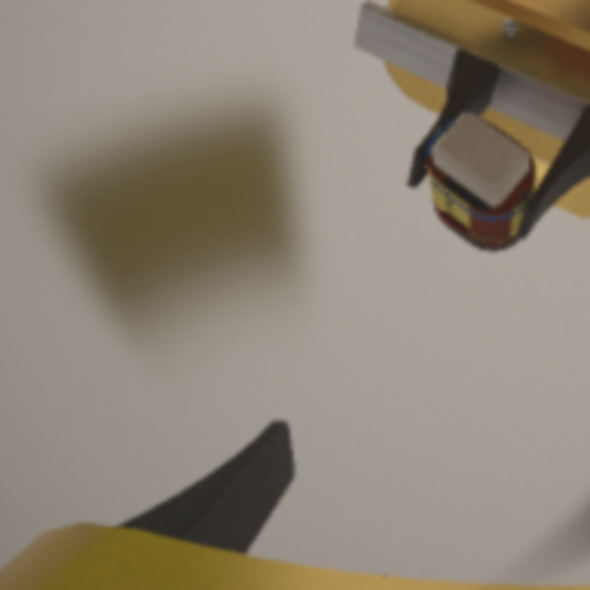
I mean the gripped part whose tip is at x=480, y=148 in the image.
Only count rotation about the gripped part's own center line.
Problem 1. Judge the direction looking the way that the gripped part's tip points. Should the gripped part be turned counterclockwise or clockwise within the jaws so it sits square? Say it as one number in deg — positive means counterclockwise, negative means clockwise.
-12
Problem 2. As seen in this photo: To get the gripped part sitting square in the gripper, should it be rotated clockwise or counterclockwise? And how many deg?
counterclockwise, 12°
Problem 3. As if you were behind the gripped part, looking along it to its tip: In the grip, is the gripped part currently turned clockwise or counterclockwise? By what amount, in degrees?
counterclockwise, 12°
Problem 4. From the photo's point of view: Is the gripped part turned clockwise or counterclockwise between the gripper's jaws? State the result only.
clockwise
